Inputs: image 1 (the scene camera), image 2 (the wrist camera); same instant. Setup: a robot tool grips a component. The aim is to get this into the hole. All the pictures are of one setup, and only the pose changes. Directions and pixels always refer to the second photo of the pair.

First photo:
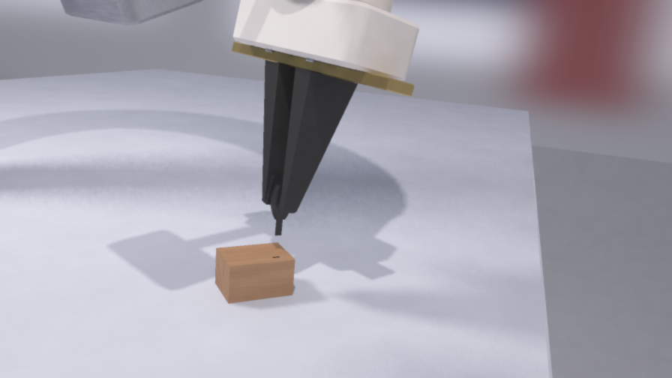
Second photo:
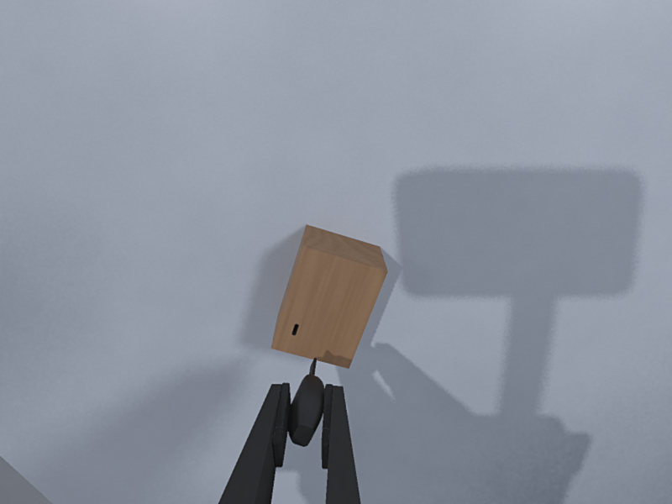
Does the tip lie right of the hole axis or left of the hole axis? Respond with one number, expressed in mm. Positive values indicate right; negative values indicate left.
+7
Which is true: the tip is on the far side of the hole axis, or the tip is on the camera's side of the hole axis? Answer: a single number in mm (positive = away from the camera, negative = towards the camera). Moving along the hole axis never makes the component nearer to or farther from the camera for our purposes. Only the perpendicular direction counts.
+5
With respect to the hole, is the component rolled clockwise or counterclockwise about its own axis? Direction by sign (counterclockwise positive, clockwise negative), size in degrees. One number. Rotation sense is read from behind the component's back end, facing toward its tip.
-5
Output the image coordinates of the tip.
x=313, y=362
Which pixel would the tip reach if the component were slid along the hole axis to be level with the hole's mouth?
x=314, y=344
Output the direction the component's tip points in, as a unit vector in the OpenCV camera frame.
[0.04, -0.35, 0.94]

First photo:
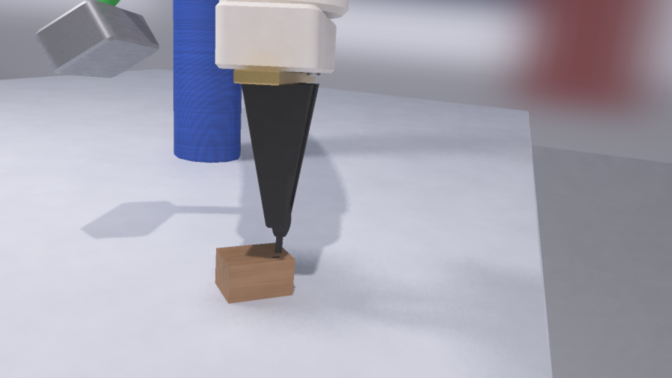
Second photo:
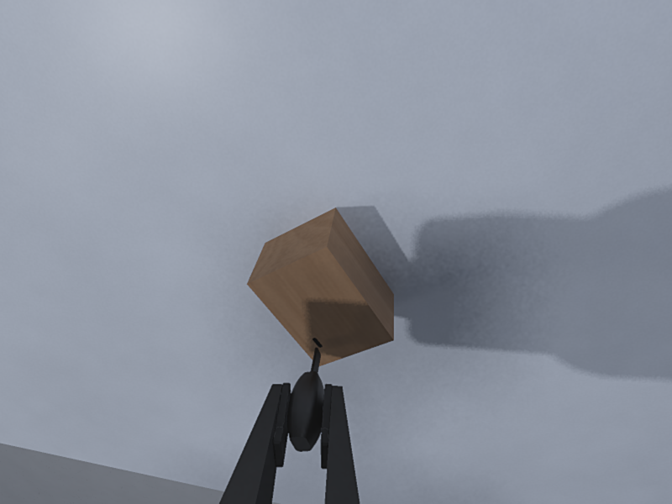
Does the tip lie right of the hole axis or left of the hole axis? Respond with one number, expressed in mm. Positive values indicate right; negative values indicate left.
+1
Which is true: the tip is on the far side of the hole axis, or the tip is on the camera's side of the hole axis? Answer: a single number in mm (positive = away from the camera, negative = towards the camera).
+1
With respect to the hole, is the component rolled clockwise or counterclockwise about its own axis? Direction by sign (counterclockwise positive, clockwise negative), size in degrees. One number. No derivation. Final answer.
-15
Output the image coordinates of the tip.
x=318, y=351
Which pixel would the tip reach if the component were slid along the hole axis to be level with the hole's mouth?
x=319, y=345
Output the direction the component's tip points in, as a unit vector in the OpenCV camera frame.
[0.11, -0.57, 0.82]

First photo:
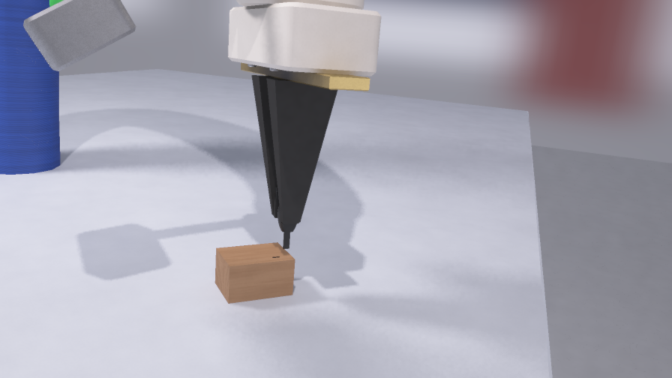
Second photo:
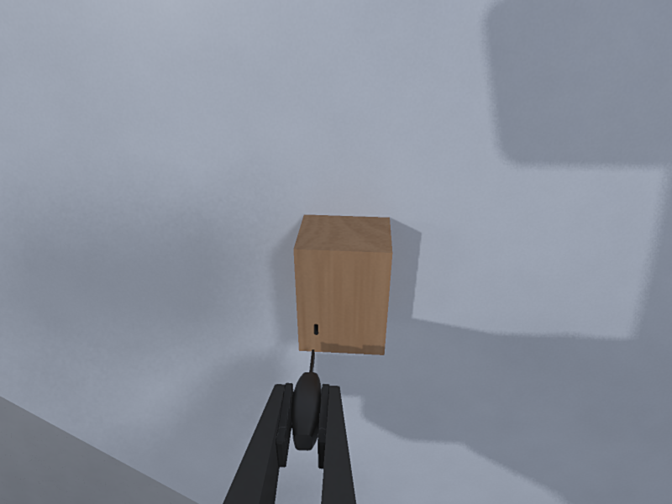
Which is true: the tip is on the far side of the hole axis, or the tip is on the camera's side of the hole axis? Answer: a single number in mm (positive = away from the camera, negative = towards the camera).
+6
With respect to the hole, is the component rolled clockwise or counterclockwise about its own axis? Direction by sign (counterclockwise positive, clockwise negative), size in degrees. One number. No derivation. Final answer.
0
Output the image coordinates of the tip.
x=313, y=353
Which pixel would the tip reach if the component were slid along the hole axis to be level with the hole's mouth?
x=315, y=343
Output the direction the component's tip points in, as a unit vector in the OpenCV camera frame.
[0.04, -0.52, 0.85]

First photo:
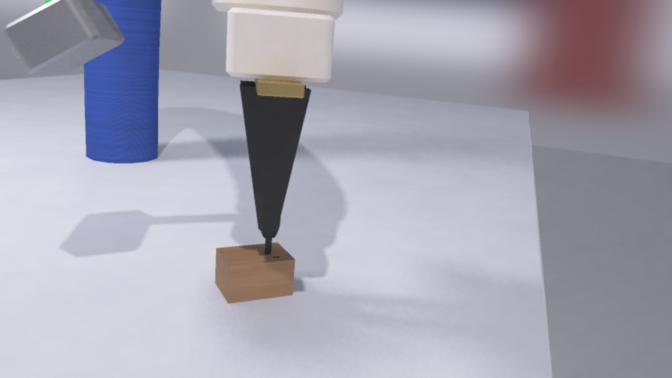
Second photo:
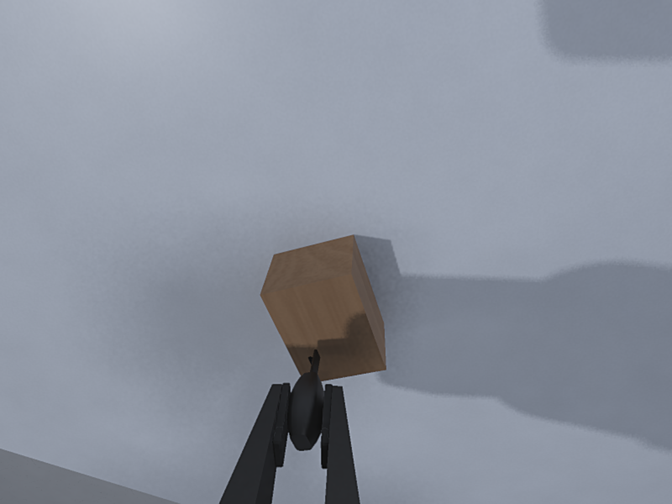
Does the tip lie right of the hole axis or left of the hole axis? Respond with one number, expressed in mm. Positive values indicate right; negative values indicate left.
+1
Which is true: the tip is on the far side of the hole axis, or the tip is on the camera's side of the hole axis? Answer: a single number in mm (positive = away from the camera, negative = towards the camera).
-5
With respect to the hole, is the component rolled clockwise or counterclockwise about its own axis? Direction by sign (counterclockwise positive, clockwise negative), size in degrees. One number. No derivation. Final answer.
0
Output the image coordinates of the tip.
x=317, y=353
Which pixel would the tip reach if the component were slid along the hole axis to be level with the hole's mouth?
x=317, y=351
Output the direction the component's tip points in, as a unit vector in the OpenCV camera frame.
[0.10, -0.53, 0.84]

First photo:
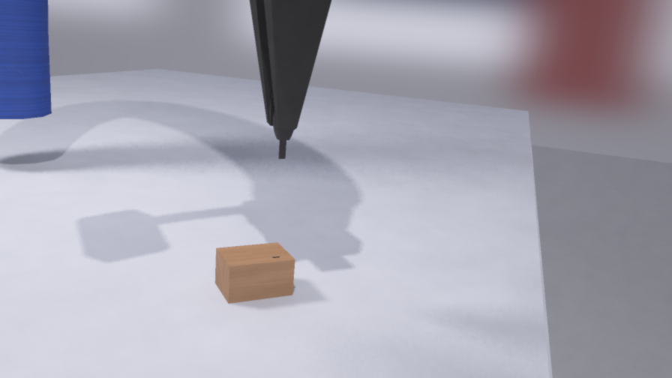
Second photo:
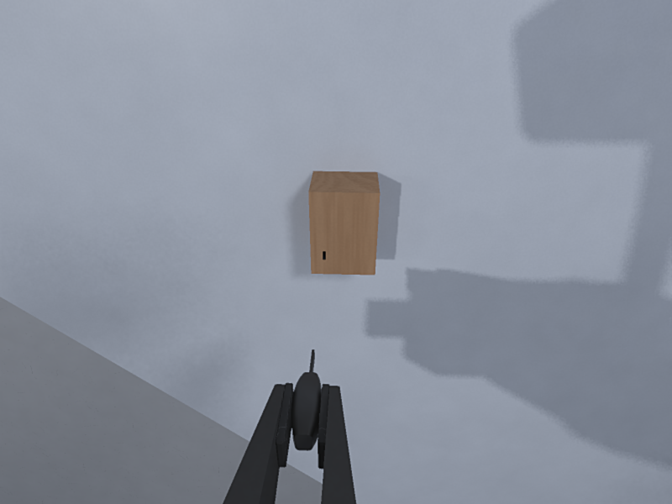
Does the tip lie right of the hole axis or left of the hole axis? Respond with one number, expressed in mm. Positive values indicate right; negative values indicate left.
0
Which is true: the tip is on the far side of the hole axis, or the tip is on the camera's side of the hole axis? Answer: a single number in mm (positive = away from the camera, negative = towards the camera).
0
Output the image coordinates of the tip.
x=313, y=353
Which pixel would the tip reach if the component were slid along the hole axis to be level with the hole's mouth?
x=324, y=255
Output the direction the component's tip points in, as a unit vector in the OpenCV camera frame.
[0.04, -0.52, 0.85]
